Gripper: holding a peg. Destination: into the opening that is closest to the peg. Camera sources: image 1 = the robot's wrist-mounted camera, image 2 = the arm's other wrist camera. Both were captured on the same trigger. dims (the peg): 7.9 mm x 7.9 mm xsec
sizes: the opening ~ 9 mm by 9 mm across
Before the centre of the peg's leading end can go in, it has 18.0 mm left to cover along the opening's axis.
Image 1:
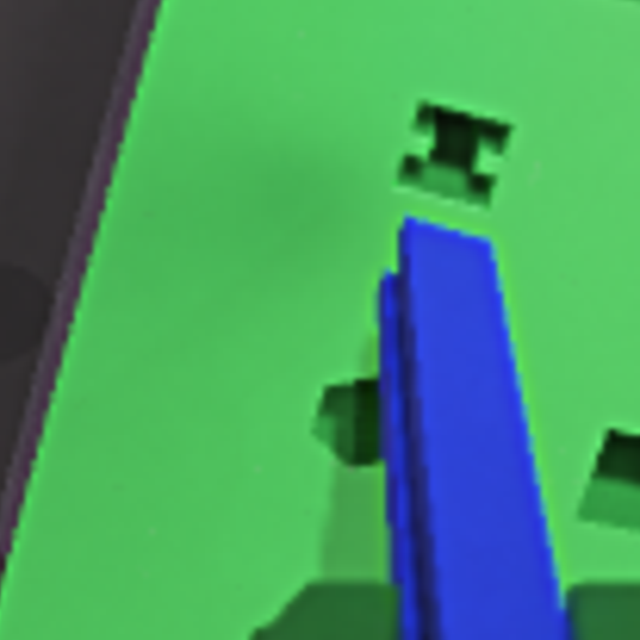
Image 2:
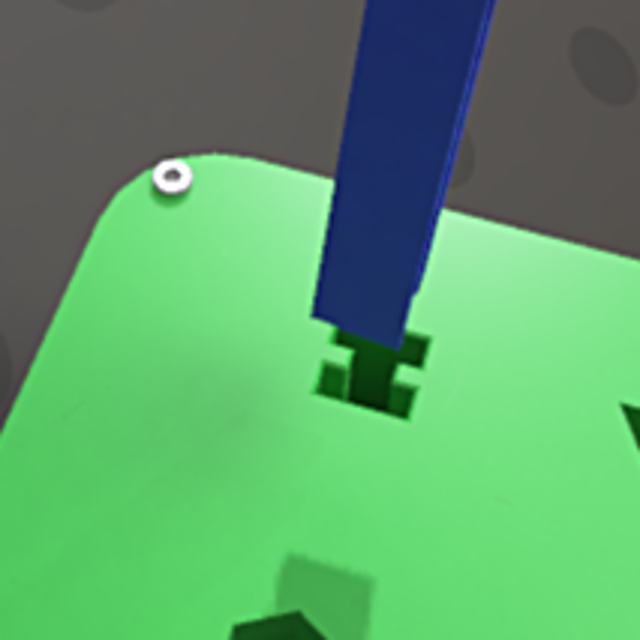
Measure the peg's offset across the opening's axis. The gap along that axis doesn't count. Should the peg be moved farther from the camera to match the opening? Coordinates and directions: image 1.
No

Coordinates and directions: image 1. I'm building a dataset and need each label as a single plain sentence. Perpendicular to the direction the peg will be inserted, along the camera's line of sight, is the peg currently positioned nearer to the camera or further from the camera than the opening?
It is positioned further from the camera.

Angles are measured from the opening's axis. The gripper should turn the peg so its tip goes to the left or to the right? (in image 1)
So the tip goes to the right.

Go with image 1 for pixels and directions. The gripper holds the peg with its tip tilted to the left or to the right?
The tip is tilted to the left.
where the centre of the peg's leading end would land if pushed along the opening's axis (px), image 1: [433, 194]
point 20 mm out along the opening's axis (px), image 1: [455, 234]
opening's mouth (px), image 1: [452, 156]

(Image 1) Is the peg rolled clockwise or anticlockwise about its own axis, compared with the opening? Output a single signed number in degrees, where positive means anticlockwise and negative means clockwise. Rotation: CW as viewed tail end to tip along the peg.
-3

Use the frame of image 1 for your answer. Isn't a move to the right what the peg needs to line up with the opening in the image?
Yes
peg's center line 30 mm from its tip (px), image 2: [416, 78]

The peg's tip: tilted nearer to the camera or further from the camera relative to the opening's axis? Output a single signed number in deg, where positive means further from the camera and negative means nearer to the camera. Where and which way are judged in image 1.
-1
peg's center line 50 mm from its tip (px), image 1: [469, 570]
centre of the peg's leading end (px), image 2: [368, 296]
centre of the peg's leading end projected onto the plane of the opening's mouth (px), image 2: [353, 401]
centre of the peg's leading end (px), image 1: [433, 266]
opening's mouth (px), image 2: [372, 365]
